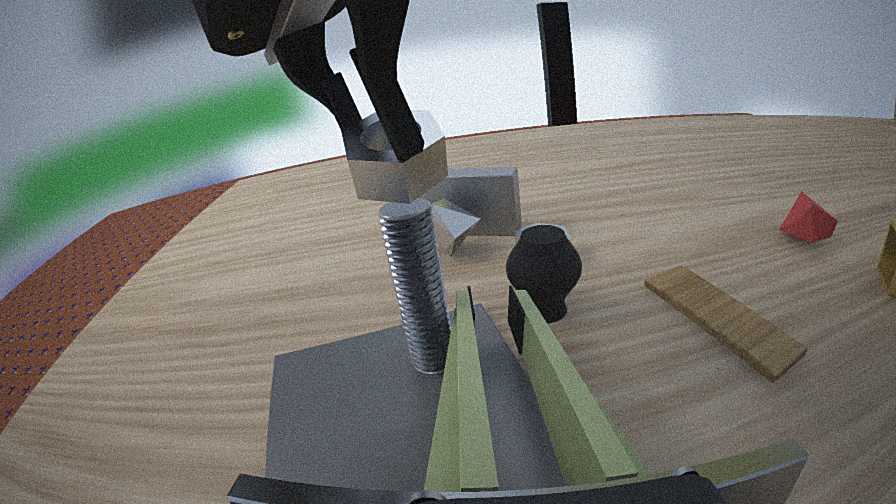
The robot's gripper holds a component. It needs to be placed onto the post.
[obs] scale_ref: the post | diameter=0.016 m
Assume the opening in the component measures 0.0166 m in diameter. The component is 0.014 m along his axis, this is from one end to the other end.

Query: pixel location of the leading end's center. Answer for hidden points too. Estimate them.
[397, 172]
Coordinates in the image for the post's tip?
[403, 206]
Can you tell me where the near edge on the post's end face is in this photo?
[405, 215]
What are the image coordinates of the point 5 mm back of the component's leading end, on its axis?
[395, 158]
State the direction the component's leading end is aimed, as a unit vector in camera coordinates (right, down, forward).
[0.06, 0.66, 0.75]
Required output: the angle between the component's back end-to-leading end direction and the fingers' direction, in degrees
31°
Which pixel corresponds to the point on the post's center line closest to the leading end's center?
[397, 175]
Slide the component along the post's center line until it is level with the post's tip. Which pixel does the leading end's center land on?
[403, 203]
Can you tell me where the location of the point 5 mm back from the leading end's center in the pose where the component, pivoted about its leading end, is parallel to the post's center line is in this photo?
[394, 155]
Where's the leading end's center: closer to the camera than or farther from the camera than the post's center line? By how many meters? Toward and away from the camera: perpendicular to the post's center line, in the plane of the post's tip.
farther, 0.0028 m
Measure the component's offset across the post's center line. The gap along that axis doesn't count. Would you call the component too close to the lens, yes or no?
No
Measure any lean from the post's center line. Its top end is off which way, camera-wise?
Toward the camera.
